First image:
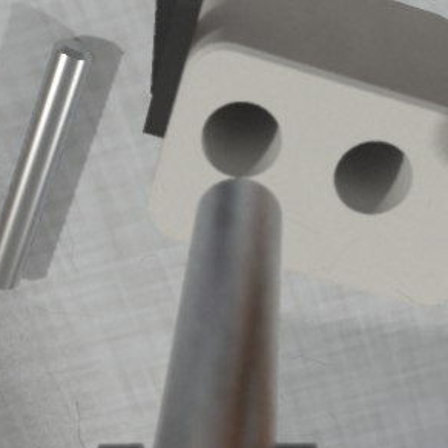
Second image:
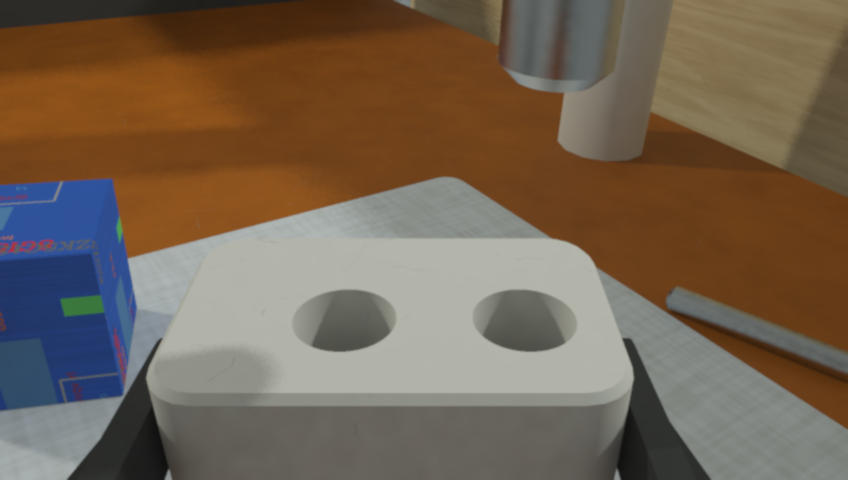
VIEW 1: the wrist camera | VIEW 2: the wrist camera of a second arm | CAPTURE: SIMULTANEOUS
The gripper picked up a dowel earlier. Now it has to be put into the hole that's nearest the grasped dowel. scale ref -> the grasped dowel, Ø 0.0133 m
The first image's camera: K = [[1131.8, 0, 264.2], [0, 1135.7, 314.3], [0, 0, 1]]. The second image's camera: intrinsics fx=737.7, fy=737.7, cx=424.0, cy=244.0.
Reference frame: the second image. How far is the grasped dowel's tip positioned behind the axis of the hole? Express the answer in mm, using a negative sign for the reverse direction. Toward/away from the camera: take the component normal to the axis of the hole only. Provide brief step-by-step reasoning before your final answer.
The second image: tip at x=553, y=79, hole at x=524, y=318
The first image: tip at x=239, y=212, hole at x=241, y=140
Let g be the gap along the axis, d the offset away from the second image's camera, and s the offset to the right in the second image
s ≈ 1.0 mm
In the second image it looks 27.9 mm out along the axis: 0.81 g + 0.59 d = 27.9
In the first image it looks 11.1 mm out along the axis: 0.36 g + 0.84 d - 0.4 s = 11.1
Solving: g = 35.6 mm, d = -1.6 mm
Answer: -1.6
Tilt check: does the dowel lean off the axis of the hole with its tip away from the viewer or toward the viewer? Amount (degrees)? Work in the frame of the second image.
Toward, 1°
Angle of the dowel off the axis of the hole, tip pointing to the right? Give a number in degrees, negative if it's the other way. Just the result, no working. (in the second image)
-2
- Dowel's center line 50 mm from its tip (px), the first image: x=220, y=393
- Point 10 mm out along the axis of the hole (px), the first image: x=241, y=161
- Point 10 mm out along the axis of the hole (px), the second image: x=529, y=259
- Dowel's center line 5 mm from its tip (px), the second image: x=558, y=36
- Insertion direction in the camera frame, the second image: [0.00, 0.86, 0.51]
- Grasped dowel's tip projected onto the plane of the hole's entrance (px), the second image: x=530, y=327
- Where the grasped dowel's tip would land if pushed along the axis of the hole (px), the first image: x=241, y=129
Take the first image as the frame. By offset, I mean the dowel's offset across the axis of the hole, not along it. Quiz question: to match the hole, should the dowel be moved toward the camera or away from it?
Away from it
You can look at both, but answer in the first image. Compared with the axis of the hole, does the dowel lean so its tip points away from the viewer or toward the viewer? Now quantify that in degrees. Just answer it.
0°
